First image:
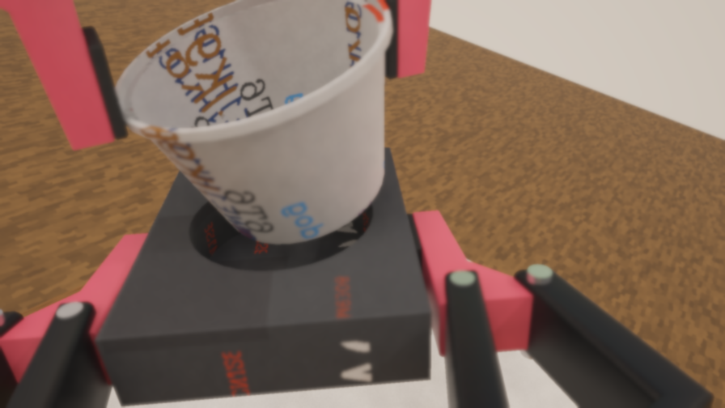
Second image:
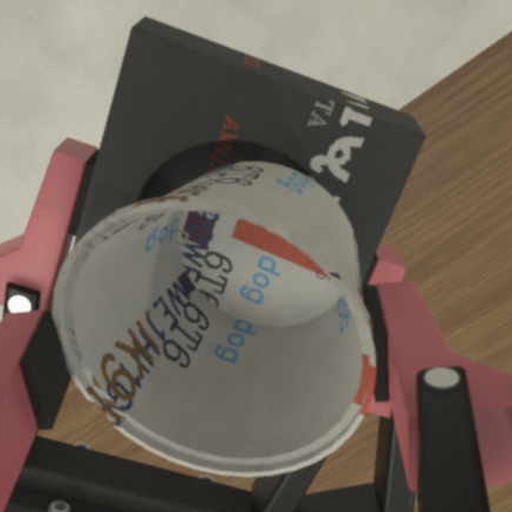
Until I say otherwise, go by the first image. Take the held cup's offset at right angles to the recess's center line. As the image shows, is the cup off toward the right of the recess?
Yes
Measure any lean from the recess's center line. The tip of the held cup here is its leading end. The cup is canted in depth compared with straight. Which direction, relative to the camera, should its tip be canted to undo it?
Toward the camera
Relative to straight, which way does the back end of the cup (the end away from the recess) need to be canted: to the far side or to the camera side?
Far side
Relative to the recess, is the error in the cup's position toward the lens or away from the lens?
Away from the lens
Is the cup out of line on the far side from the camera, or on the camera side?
On the far side from the camera, 2.2 mm.
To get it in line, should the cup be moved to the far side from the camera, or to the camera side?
To the camera side, 2.2 mm.
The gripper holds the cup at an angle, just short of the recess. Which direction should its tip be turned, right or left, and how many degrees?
Left, 12 degrees
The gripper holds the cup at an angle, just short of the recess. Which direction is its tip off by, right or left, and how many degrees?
Right, 12 degrees
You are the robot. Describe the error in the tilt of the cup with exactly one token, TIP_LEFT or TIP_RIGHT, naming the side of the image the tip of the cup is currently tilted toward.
TIP_RIGHT
